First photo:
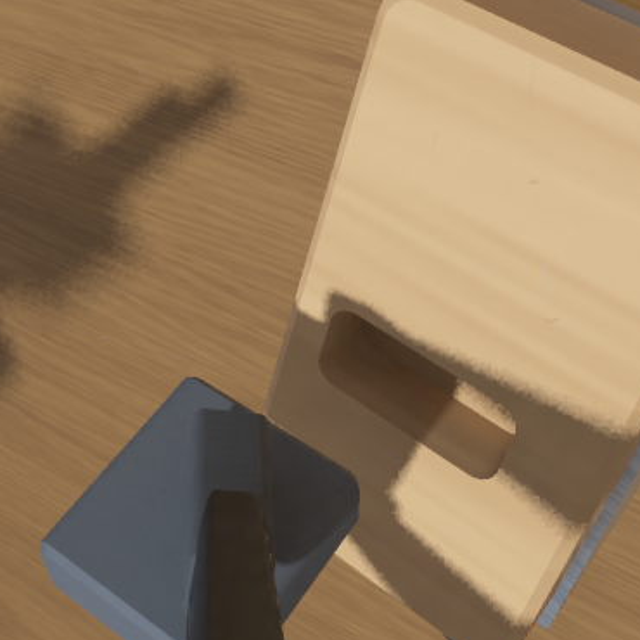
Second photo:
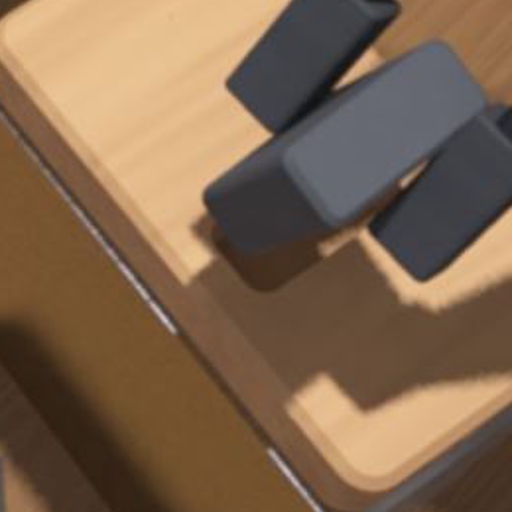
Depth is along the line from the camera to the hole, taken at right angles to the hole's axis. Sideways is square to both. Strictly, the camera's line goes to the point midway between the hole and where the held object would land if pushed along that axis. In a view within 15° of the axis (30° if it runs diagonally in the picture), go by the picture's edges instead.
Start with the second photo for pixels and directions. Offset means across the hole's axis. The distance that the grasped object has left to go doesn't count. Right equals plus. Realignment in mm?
4 mm
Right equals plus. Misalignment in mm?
-4 mm
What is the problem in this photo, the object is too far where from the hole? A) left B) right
A
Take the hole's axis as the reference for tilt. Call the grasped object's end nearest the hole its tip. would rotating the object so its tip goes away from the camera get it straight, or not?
no
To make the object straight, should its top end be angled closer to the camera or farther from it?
It should be angled farther from the camera.
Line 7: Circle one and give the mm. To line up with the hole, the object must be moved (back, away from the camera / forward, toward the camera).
Back, away from the camera, 6 mm
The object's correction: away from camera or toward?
Away from the camera.
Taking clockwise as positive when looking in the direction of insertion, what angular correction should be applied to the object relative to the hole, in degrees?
4°
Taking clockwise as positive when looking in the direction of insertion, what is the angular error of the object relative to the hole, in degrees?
-4°
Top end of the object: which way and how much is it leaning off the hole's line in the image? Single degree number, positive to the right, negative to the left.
17°
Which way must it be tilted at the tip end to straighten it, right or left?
right
